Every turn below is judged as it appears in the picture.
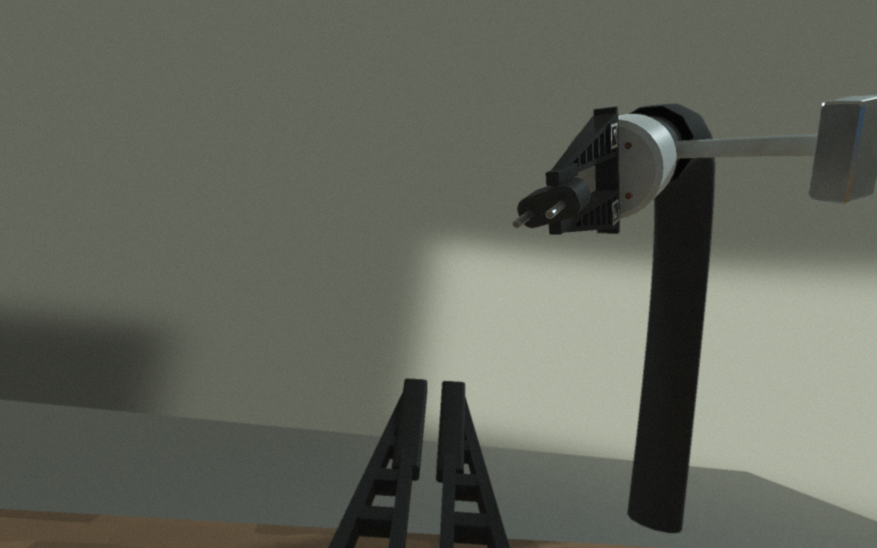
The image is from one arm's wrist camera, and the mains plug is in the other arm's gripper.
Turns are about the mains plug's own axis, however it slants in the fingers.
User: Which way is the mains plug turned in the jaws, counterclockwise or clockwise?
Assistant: Counterclockwise
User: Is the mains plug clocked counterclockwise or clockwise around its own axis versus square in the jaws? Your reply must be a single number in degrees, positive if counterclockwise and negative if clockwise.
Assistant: 16
